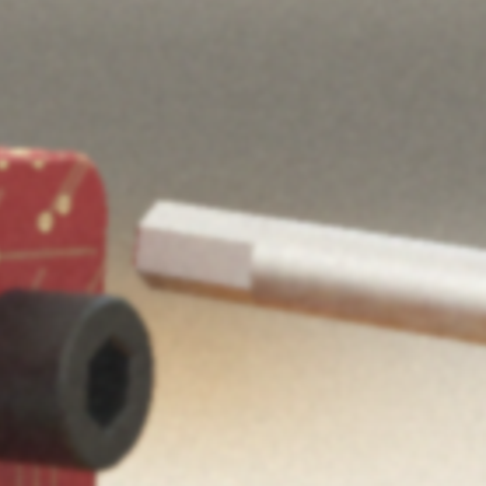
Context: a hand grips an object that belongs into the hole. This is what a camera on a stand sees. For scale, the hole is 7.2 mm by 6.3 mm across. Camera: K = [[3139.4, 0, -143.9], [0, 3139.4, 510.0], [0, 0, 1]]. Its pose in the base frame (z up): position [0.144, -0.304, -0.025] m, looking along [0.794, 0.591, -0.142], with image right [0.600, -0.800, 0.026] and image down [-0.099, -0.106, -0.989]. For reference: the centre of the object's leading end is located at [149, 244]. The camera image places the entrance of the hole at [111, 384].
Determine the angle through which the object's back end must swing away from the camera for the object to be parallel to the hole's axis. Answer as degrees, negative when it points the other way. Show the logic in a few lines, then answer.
Tip at [149, 244]
20 mm back along its center line: [393, 284]
If it were straight, that would be at [383, 259]
The difference has a component of 14.8 px farther from the camera
At about 6.3 px/mm, that's 14.8 / 6.3 = 2.3 mm
Its back end leans asin(2.3 / 20) = 7° that way, so its tip points closer to the camera
Answer: -7

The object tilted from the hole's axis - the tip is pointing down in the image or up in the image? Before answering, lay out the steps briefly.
Tip at [149, 244]
20 mm back along its center line: [393, 284]
If it were straight, that would be at [383, 259]
The difference has a component of 23.0 px down in the image
At about 13.69 px/mm, that's 23.0 / 13.69 = 1.7 mm
Its back end leans asin(1.7 / 20) = 5° that way, so its tip points up in the image
Answer: Up

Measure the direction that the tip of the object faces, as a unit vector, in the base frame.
[-0.11, 0.99, 0.09]

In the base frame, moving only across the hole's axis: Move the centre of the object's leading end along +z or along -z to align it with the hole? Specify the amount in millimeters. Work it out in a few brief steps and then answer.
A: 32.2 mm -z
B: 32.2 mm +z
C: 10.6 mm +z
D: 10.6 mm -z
Move down in the image ≈ 10.9 mm, along [-0.09, 0.00, -1.00]
Move farther from the camera ≈ -2.9 mm, along [1.00, 0.00, -0.09]
z: 10.9 × -1.0 + -2.9 × -0.09 = -10.6 mm
Answer: D

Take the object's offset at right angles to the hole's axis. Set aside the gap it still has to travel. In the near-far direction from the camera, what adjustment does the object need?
Move it nearer the camera.

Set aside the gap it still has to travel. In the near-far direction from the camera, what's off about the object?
It's too far from the camera.

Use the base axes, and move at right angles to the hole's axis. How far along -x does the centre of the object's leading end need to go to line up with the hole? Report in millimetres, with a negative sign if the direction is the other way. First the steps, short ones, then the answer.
Move down in the image ≈ 10.9 mm, along [-0.09, 0.00, -1.00]
Move farther from the camera ≈ -2.9 mm, along [1.00, 0.00, -0.09]
x: 10.9 × -0.09 + -2.9 × 1.0 = -3.9 mm
Answer: +3.9

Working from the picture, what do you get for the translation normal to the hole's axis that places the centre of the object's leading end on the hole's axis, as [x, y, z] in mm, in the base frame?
[-3.9, 0.0, -10.6]

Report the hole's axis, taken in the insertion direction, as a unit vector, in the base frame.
[0.00, 1.00, 0.00]

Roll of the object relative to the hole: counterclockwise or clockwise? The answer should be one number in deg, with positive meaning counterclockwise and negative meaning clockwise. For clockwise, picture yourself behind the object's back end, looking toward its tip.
0
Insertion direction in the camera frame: [-0.80, -0.11, 0.59]
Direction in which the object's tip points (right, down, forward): [-0.85, -0.19, 0.48]
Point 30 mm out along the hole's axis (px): [470, 419]
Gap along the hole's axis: 0.6 mm
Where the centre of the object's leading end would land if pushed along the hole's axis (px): [143, 244]
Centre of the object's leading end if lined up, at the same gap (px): [117, 385]
